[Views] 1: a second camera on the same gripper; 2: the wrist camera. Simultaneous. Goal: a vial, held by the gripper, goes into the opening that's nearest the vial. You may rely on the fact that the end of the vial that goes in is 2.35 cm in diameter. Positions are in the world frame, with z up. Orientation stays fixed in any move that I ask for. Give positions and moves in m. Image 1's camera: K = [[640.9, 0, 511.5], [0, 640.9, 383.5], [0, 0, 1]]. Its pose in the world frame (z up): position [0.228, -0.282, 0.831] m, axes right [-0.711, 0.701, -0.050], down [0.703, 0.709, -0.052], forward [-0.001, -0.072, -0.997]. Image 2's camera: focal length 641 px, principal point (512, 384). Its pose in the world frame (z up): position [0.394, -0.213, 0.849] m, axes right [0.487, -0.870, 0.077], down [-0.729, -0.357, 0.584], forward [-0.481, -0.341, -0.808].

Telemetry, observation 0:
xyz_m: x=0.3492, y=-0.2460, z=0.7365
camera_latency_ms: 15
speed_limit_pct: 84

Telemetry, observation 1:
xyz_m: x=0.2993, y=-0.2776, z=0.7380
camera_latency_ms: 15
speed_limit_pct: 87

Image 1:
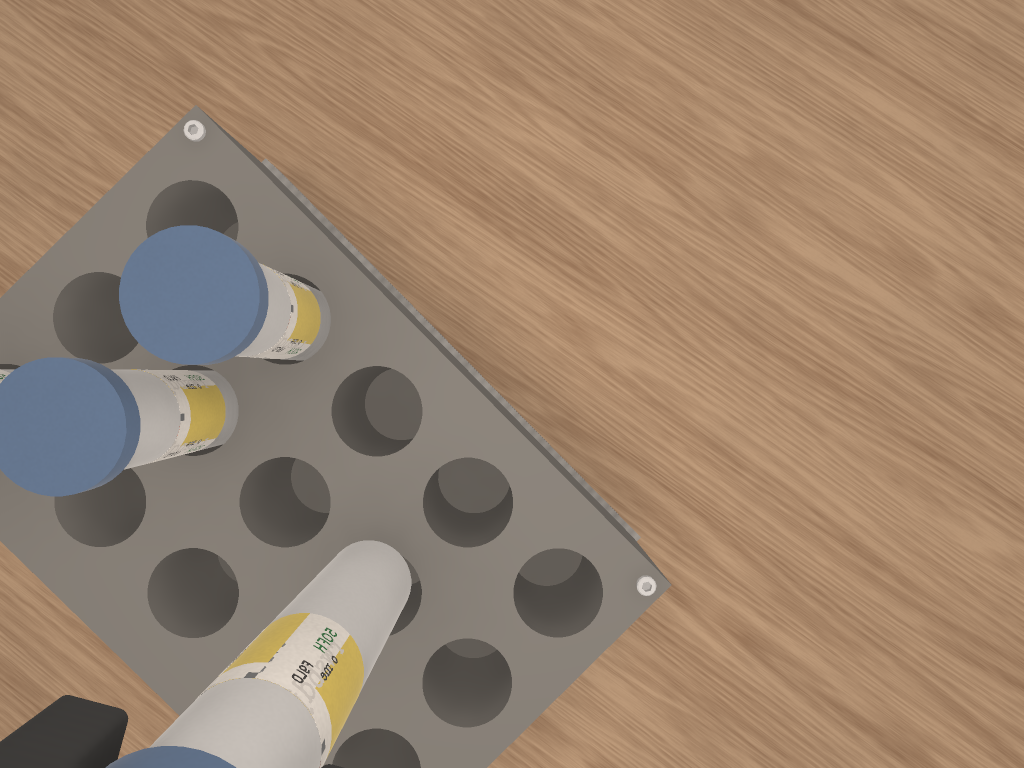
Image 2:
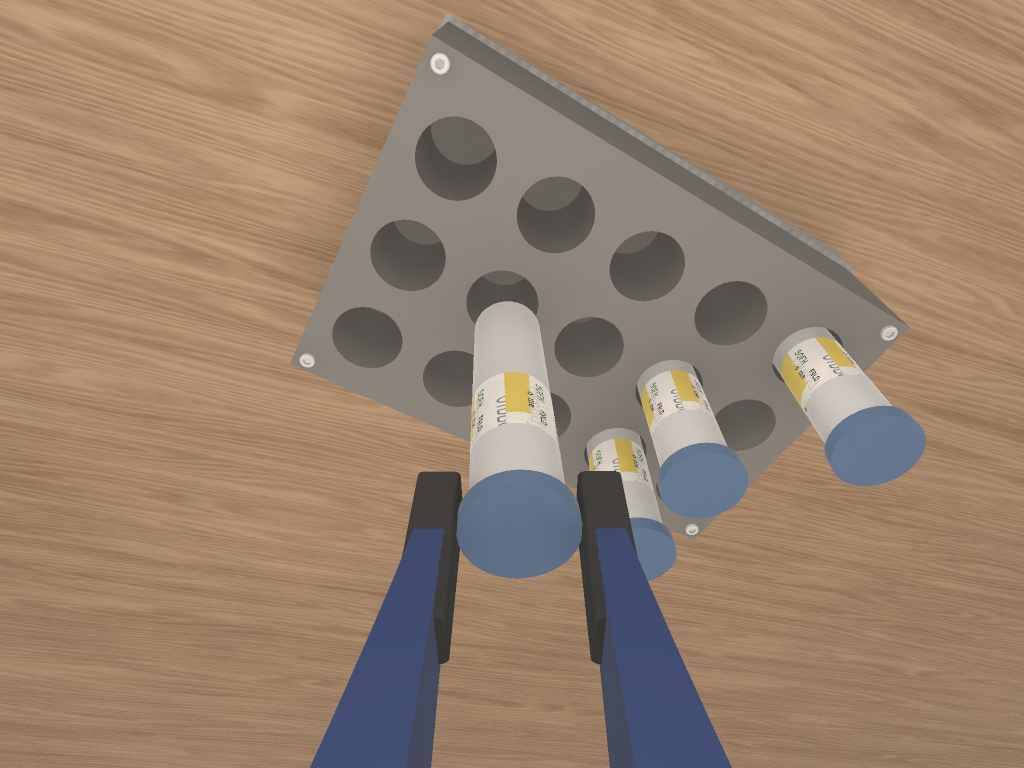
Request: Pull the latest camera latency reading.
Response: 15 ms
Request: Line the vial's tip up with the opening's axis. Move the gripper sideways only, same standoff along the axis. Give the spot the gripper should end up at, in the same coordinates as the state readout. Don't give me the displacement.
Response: x=0.3038, y=-0.2730, z=0.7376
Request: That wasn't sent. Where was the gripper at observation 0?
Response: x=0.3492, y=-0.2460, z=0.7365
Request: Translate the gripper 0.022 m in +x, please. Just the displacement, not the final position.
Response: x=0.0220, y=0.0000, z=0.0000
